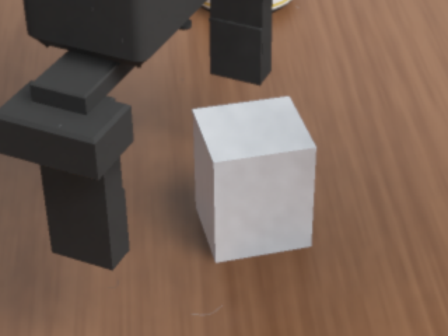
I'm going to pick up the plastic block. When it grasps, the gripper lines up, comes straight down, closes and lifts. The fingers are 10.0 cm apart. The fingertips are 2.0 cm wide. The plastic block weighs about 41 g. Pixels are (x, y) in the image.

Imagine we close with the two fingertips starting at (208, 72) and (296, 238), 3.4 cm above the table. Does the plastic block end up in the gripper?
Yes
